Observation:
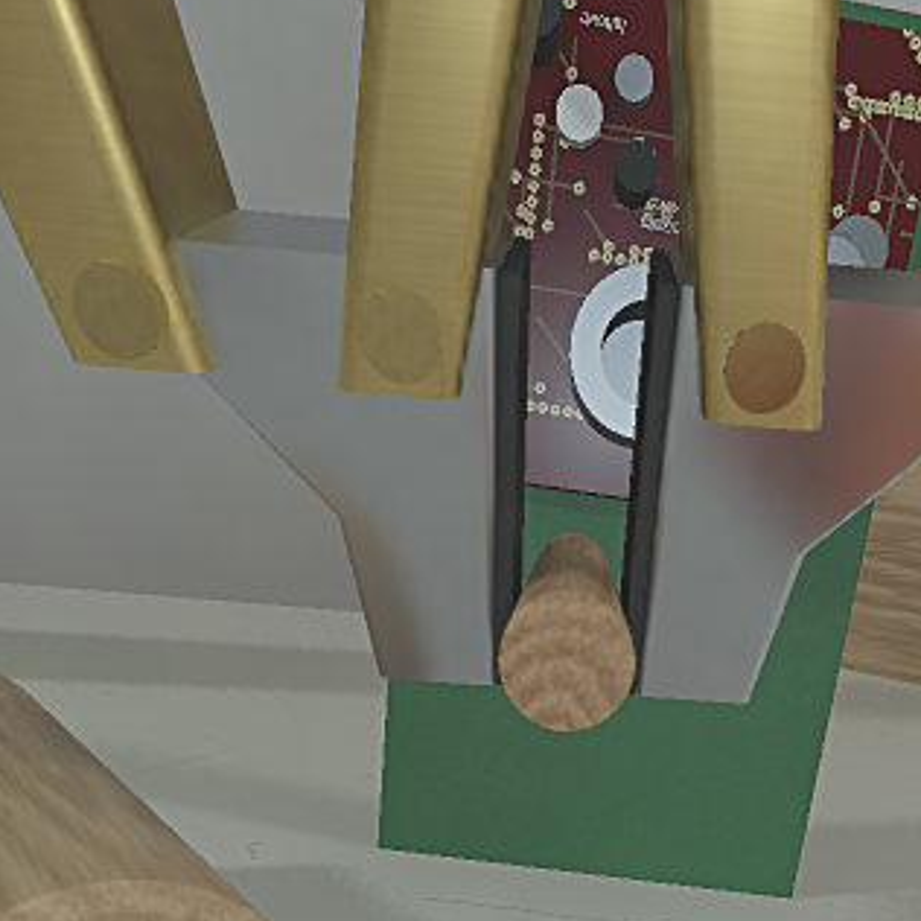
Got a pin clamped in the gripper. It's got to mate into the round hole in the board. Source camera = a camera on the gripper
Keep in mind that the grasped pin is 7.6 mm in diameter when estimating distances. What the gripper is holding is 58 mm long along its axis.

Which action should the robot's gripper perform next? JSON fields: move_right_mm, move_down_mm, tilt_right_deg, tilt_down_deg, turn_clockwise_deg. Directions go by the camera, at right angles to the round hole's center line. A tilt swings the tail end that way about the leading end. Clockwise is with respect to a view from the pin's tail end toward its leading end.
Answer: {"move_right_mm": 8.2, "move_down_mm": -21.3, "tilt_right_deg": 1, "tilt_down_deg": -3, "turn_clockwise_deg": 0}
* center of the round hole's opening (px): (647, 353)
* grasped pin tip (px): (572, 572)
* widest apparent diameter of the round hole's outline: 107 px
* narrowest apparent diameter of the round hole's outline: 93 px
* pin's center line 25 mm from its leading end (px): (570, 599)
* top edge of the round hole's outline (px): (648, 299)
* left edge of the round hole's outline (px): (600, 353)
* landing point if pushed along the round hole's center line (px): (571, 570)
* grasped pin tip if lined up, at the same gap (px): (655, 336)
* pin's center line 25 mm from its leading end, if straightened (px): (574, 580)
